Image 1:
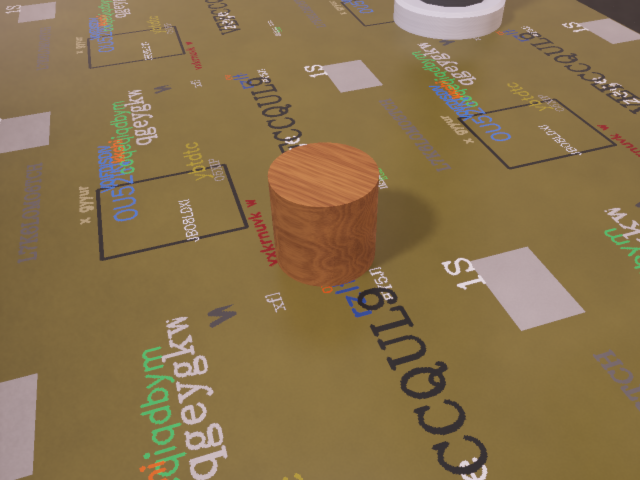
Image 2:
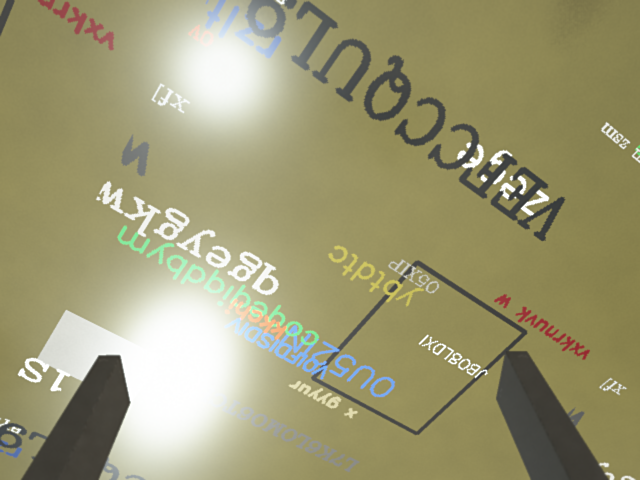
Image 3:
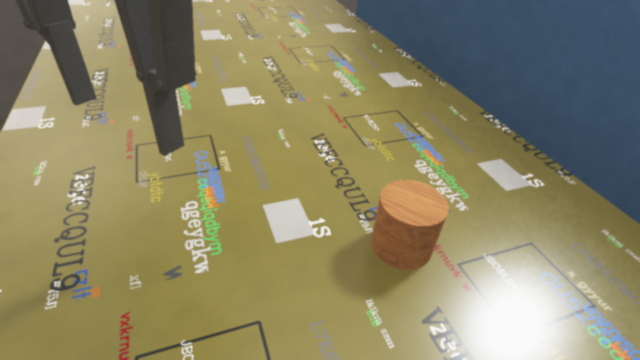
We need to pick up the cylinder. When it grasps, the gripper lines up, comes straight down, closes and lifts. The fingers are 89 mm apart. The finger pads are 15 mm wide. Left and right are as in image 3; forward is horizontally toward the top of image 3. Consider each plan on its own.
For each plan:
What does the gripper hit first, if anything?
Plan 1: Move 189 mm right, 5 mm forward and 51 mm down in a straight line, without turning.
The cylinder
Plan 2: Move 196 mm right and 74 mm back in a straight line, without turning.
Nothing
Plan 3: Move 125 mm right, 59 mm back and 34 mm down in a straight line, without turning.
Nothing
